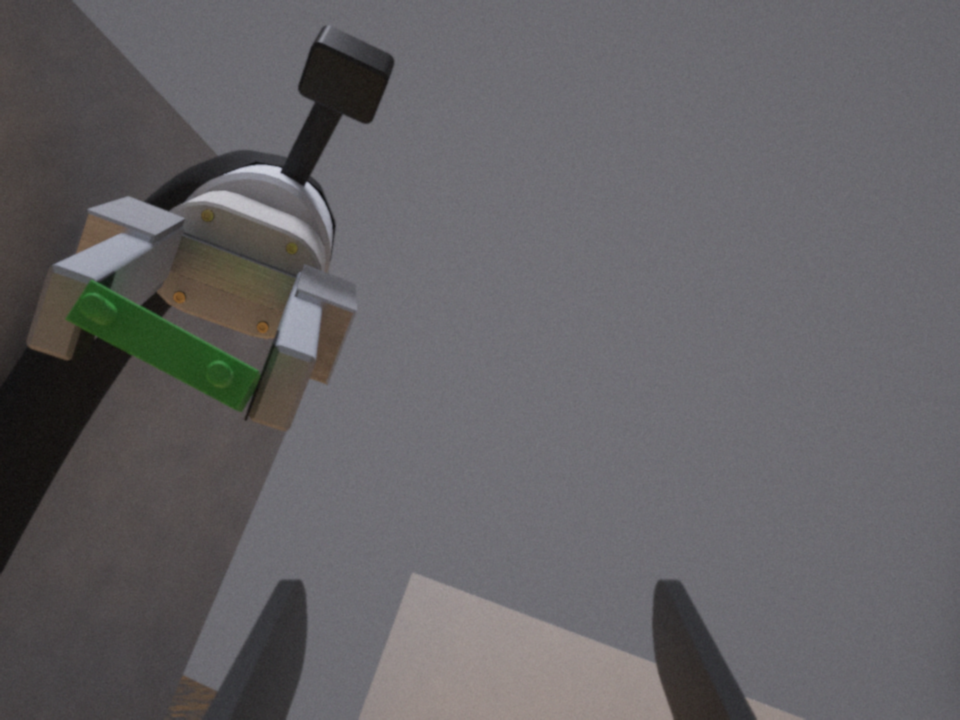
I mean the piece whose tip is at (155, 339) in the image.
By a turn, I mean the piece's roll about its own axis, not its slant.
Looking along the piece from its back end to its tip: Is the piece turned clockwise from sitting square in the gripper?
No
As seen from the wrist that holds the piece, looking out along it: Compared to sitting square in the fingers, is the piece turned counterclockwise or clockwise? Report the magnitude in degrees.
9.9° counterclockwise
